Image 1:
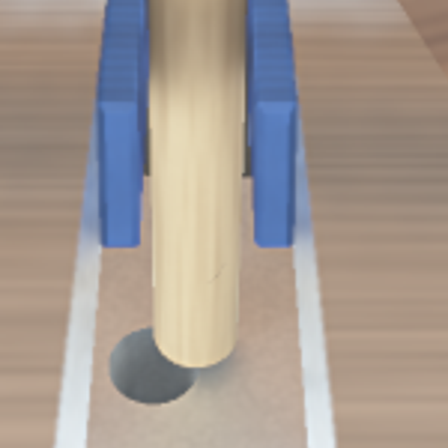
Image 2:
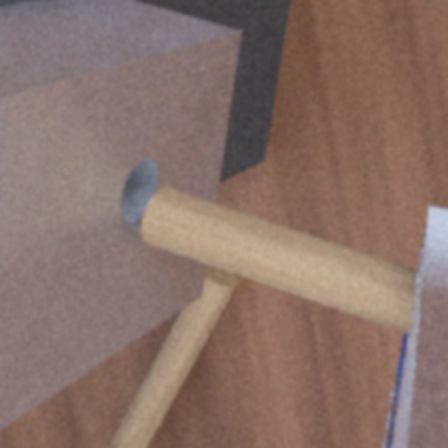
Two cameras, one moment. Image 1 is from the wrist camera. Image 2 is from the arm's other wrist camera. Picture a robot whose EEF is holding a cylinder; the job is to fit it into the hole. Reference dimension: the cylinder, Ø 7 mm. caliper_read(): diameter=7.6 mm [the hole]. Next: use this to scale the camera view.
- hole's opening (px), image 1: (154, 365)
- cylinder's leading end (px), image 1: (195, 331)
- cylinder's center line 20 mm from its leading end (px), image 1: (196, 174)
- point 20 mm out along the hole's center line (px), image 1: (149, 210)
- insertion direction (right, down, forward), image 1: [0.00, 0.75, 0.66]
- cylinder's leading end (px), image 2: (157, 215)
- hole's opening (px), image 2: (139, 189)
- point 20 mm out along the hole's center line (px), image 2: (296, 241)
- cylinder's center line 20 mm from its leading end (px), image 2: (311, 267)
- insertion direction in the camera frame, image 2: [-0.93, -0.29, 0.21]
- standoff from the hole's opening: 1 mm
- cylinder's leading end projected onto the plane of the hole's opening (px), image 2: (147, 211)
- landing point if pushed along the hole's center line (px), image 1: (195, 341)
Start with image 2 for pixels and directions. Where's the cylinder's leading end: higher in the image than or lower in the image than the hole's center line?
lower
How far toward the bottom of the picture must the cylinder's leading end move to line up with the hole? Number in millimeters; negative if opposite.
-2
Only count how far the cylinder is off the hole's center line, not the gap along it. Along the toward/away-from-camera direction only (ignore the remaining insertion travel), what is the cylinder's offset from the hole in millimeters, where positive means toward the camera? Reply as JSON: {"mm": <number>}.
{"mm": -4}
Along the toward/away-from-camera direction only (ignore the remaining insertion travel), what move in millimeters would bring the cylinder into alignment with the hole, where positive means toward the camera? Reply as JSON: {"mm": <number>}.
{"mm": 4}
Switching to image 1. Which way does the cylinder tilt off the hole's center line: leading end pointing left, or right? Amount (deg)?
0°
